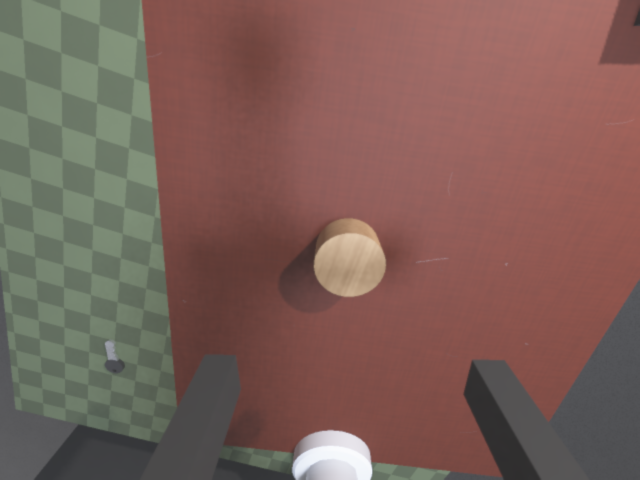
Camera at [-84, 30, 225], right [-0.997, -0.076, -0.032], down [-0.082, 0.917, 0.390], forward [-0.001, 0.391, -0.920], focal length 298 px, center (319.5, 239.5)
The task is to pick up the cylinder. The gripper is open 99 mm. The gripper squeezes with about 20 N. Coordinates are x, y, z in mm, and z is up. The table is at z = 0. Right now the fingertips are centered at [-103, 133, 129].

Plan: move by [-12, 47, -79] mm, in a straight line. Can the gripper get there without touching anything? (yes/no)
yes
